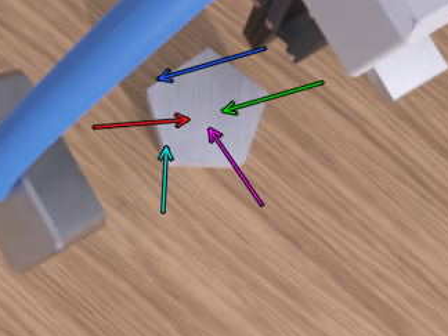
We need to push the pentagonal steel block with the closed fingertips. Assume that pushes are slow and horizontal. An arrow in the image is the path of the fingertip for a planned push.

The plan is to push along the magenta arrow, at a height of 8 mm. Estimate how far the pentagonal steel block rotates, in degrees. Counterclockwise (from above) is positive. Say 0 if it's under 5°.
0
